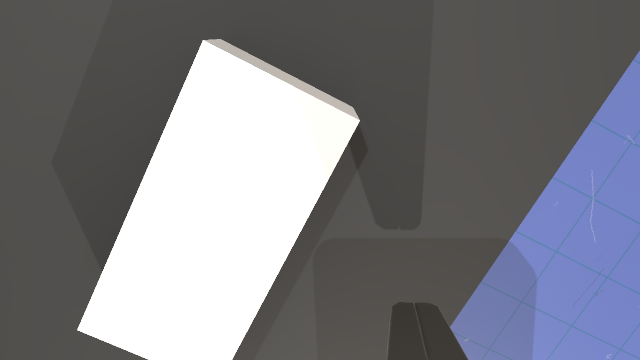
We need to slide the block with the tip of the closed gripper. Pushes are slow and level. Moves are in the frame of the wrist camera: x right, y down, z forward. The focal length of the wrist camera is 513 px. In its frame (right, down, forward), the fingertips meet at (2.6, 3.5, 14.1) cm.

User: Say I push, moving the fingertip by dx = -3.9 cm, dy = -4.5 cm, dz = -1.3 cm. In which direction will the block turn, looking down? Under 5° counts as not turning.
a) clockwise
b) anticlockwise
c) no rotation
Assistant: b
